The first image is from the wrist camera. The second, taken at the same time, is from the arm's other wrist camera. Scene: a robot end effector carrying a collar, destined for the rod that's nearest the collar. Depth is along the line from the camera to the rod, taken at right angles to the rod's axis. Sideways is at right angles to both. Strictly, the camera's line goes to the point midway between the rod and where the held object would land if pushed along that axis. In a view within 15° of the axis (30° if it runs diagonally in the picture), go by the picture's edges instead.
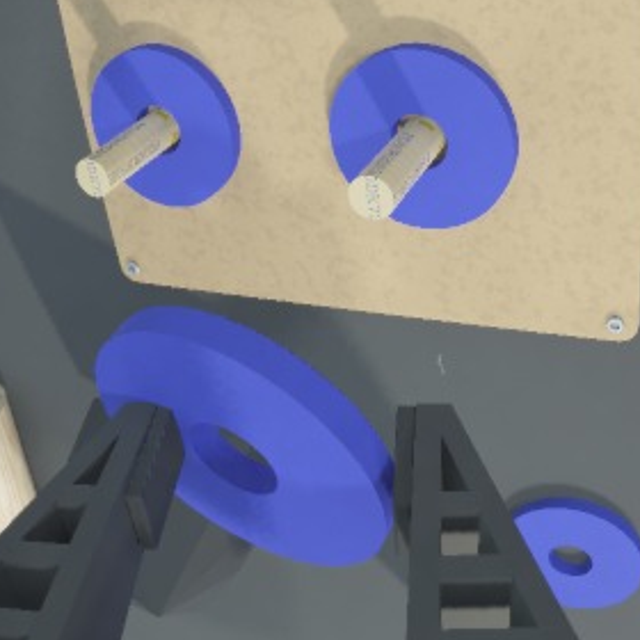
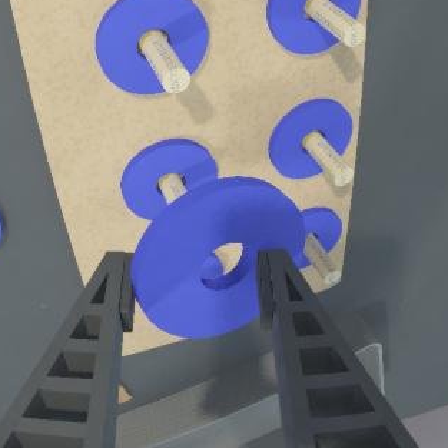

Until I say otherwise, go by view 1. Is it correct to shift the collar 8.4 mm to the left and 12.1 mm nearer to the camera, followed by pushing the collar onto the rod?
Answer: Not yet. That move goes the wrong way. Swing the collar's rear end 12° nearer to the camera, pivoting on its leading end. Move the collar 8.4 mm to the left and 12.1 mm further from the camera. Then guide it straight on.
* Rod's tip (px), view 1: (370, 198)
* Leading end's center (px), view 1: (251, 432)
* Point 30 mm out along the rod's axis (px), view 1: (307, 273)
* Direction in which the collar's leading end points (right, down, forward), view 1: [0.41, -0.62, 0.67]
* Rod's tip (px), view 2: (176, 80)
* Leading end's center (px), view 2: (217, 256)
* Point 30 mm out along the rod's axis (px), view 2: (206, 128)
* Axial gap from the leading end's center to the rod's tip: 76.0 mm
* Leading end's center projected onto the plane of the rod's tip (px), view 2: (138, 100)
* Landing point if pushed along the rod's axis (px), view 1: (435, 185)
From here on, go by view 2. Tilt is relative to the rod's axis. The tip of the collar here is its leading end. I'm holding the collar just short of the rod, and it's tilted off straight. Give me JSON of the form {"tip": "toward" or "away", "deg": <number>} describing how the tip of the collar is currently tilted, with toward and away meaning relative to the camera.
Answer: {"tip": "away", "deg": 7}
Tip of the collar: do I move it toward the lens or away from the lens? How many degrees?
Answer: Toward the lens, 7°
